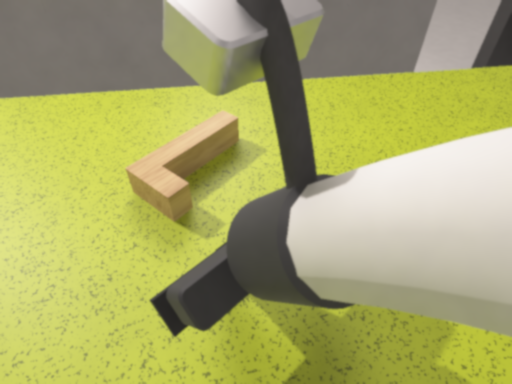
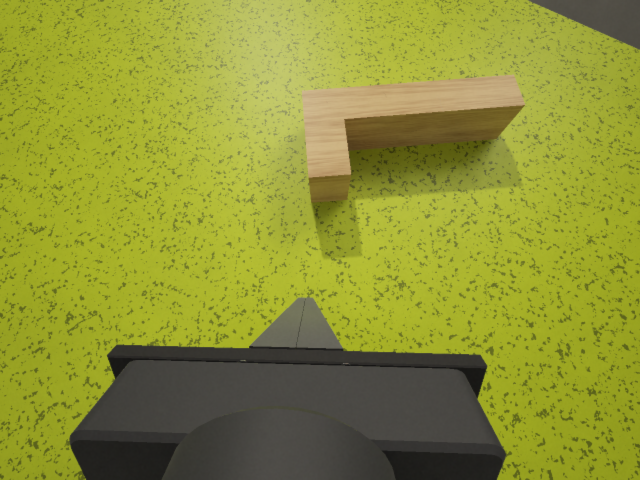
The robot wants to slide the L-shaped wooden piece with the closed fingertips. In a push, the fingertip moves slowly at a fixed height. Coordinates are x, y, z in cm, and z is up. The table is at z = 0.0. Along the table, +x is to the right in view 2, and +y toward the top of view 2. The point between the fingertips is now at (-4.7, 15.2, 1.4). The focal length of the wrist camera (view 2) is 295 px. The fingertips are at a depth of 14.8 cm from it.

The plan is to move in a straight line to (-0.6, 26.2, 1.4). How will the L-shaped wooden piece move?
It slides, and turns clockwise by about 10° (seen from above).

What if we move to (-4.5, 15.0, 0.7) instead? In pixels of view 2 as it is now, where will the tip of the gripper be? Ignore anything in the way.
(311, 306)

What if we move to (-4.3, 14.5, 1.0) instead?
(314, 316)
